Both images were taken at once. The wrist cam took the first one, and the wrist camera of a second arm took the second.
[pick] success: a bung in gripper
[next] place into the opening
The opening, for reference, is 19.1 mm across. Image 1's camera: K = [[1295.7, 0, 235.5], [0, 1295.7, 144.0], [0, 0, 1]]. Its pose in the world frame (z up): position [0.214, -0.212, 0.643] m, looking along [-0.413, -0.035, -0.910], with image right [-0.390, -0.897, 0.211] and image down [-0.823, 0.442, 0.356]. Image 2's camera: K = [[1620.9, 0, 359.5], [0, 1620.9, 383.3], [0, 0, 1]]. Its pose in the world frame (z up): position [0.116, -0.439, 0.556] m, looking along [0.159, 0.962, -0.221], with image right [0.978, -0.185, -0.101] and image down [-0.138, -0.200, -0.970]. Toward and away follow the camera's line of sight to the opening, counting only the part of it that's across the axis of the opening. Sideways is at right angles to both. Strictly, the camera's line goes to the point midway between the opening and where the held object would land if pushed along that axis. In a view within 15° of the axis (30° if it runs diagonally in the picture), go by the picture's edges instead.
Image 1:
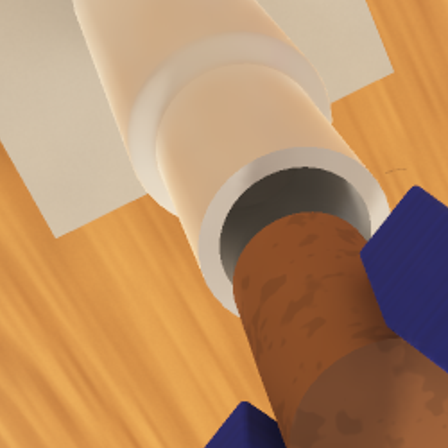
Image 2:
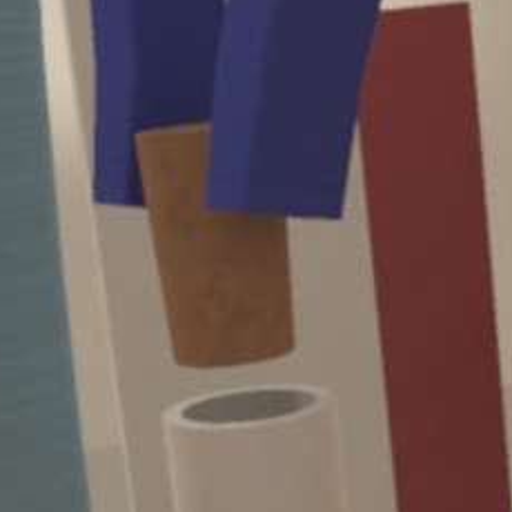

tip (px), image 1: (303, 278)
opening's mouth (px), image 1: (296, 239)
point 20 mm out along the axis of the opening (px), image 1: (343, 318)
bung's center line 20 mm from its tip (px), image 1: (353, 366)
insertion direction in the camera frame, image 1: [-0.21, -0.36, 0.91]
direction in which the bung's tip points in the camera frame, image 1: [-0.21, -0.36, 0.91]
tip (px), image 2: (234, 353)
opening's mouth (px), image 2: (249, 405)
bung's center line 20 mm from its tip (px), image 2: (217, 211)
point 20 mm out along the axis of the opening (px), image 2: (232, 264)
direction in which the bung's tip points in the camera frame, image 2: [0.10, 0.97, 0.22]
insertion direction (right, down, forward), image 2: [0.10, 0.97, 0.22]
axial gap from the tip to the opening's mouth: 7.3 mm
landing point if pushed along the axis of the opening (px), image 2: (241, 404)
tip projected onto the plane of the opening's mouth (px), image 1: (288, 251)

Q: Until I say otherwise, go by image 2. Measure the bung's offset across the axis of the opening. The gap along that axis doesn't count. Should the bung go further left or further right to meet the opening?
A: right

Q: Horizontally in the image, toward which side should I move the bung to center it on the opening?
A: The right.

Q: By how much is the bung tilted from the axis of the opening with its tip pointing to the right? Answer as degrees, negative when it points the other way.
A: 0

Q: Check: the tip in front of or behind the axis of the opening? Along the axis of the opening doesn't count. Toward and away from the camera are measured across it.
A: behind

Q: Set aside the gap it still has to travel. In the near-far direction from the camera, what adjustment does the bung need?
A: Move it nearer the camera.
